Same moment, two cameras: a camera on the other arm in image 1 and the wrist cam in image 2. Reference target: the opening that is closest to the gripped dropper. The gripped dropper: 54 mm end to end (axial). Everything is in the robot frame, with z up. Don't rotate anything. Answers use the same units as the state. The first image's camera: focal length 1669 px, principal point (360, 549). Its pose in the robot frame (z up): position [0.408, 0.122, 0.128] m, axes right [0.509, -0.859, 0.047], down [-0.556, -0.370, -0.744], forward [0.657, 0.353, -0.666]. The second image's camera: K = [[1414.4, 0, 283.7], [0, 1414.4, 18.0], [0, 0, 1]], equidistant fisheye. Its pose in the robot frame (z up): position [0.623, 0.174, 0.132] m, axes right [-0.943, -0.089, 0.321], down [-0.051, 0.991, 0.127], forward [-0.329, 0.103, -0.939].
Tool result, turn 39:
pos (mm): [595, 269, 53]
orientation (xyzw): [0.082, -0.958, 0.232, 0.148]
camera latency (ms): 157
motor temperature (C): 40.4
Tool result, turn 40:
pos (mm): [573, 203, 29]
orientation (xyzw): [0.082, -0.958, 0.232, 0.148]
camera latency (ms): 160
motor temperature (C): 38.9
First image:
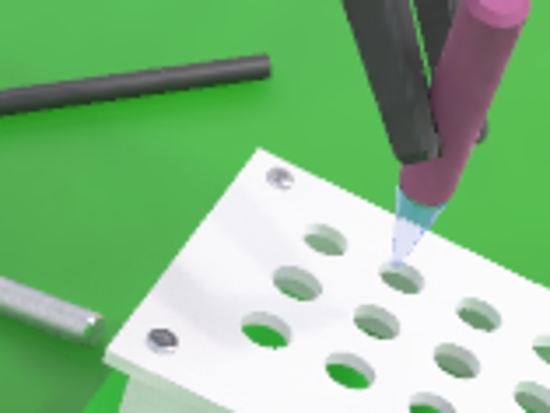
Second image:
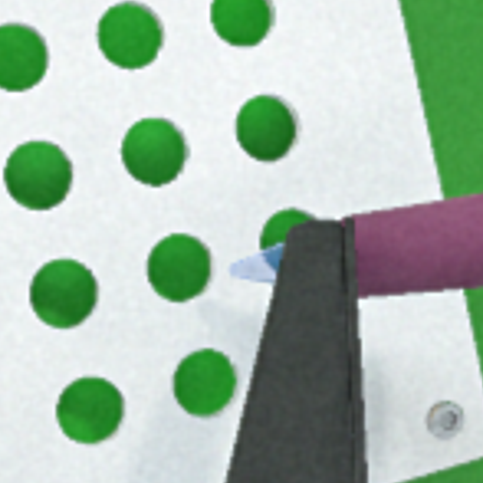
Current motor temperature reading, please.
38.9 C
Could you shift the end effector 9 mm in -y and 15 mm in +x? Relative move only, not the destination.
[15, -9, 0]
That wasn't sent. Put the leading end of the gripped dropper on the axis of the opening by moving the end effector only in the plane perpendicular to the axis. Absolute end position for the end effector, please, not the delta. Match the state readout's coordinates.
[576, 203, 29]
